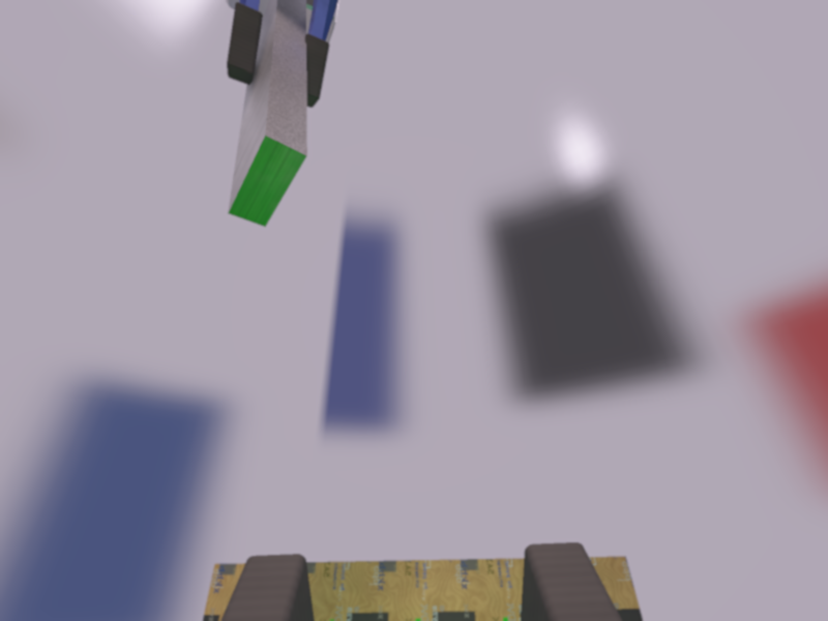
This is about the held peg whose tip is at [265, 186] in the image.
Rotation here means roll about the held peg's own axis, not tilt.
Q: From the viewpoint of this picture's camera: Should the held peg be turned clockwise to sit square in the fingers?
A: No
